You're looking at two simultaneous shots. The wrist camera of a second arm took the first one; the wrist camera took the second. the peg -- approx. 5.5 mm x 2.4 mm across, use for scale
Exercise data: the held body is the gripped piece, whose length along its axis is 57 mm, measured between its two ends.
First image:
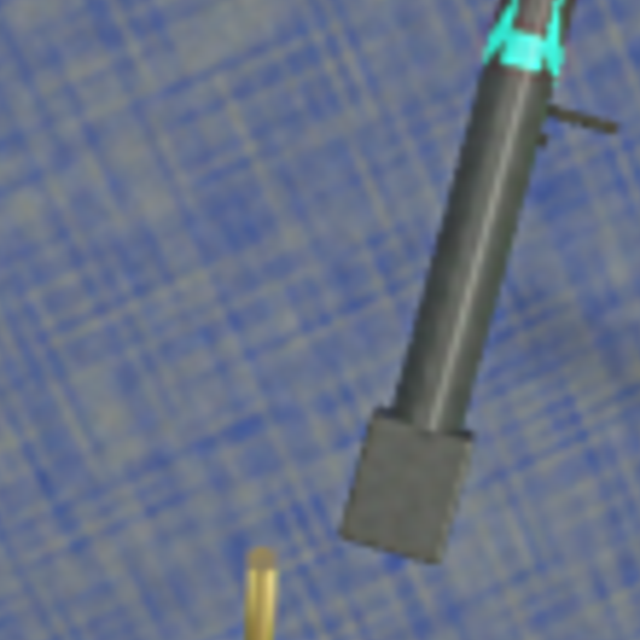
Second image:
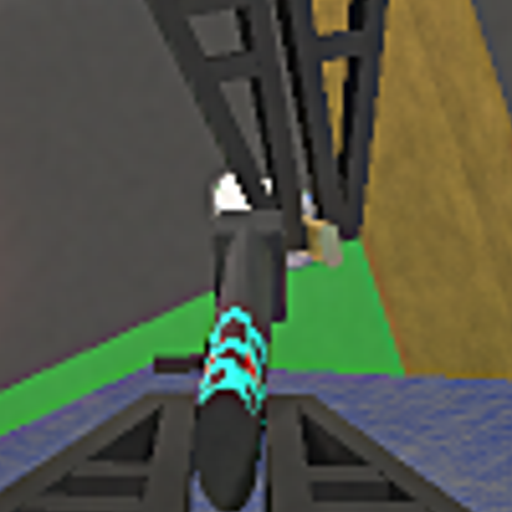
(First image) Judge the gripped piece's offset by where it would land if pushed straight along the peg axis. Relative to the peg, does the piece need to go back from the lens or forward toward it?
Back from the lens, 1.1 mm.
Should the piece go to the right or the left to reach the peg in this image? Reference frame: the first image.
The left
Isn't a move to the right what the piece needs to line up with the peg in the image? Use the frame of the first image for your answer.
No
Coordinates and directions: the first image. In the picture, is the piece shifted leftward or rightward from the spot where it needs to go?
It's shifted rightward.
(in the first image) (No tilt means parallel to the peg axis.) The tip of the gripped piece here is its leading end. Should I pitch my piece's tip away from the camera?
Yes.
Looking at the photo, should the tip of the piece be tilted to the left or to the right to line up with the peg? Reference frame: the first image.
To the right.
